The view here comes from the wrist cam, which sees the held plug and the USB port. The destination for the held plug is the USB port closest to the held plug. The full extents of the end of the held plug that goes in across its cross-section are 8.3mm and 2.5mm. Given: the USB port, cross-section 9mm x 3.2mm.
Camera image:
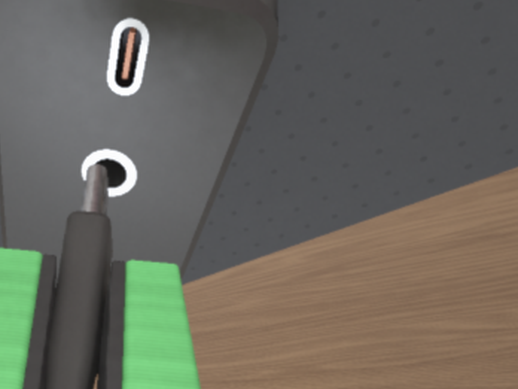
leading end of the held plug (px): [98, 182]
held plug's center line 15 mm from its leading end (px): [83, 293]
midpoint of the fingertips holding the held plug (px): [80, 298]
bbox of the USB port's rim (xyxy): [114, 26, 141, 88]
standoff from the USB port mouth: 23.9 mm
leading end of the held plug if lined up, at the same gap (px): [99, 162]
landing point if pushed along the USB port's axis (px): [125, 79]
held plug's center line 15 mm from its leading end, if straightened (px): [74, 271]

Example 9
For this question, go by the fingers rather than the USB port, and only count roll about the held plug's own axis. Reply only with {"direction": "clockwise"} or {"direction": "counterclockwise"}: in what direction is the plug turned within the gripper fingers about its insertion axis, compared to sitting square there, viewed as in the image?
{"direction": "counterclockwise"}

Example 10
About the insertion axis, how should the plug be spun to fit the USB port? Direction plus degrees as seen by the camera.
CW 6.8°

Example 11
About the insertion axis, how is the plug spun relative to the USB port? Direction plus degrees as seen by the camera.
CCW 6.8°

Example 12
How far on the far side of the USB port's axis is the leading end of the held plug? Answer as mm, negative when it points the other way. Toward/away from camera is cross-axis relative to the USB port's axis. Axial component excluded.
2.9

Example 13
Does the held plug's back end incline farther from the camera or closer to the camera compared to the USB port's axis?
farther

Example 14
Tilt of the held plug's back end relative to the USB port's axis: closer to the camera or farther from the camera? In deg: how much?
17.0 degrees farther

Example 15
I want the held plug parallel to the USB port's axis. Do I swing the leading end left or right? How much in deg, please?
6.3 degrees right
